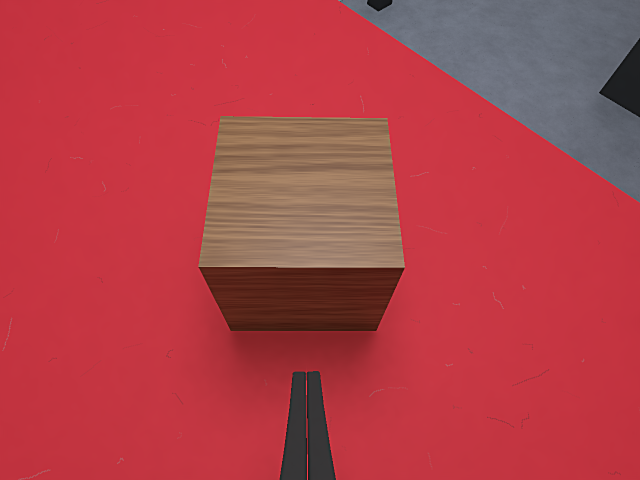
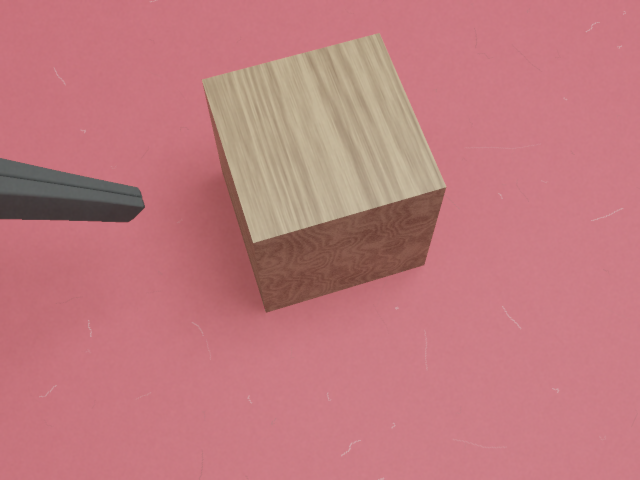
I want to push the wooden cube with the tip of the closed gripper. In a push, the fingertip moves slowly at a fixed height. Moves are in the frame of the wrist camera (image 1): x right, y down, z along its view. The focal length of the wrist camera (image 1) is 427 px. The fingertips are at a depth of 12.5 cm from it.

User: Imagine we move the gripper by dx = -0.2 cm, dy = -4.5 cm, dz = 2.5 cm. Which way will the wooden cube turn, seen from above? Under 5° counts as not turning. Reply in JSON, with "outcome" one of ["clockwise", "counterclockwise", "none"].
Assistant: {"outcome": "none"}
